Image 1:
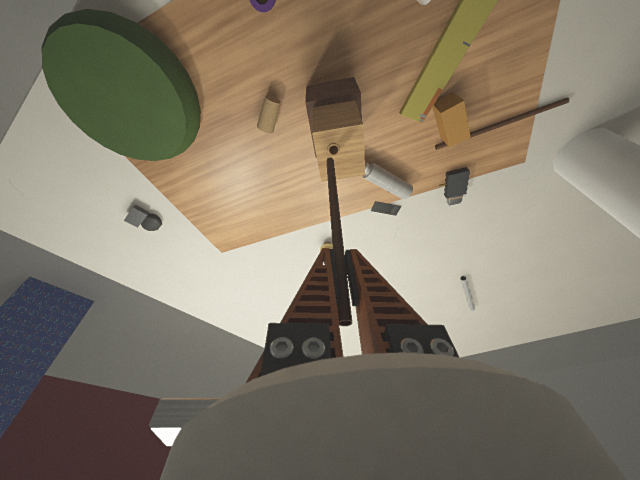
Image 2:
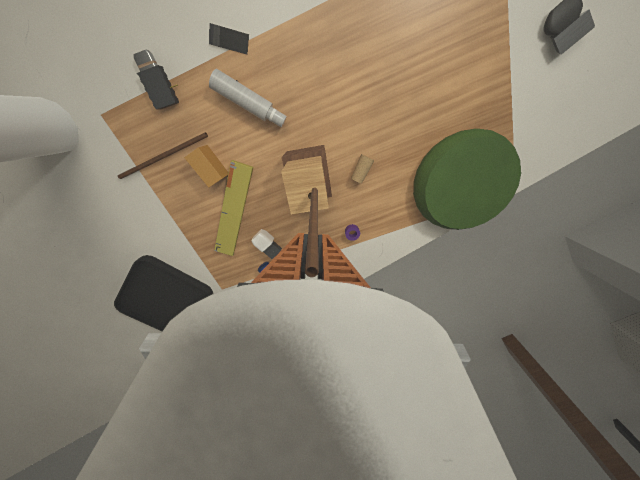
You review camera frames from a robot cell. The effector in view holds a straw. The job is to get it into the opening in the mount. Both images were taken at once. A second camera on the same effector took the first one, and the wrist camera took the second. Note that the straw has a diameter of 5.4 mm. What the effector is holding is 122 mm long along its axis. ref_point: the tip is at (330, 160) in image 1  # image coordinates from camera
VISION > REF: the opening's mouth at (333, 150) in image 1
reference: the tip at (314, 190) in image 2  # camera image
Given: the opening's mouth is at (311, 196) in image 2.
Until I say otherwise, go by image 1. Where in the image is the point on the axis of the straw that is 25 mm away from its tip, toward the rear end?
(331, 180)
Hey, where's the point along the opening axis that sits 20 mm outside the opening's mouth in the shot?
(335, 164)
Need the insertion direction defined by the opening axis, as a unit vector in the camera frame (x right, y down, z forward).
[-0.02, -0.71, 0.70]
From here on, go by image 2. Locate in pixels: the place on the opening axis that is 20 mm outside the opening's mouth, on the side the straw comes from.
(311, 203)
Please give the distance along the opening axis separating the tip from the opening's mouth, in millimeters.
4.4
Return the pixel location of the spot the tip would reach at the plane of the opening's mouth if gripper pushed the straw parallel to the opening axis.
(314, 189)
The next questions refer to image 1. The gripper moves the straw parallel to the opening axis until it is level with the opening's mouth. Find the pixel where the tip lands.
(329, 157)
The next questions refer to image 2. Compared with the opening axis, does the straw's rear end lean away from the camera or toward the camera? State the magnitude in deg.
0.0°
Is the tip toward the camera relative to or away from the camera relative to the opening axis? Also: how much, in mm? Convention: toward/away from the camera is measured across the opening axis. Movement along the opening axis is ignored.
6.1 mm toward
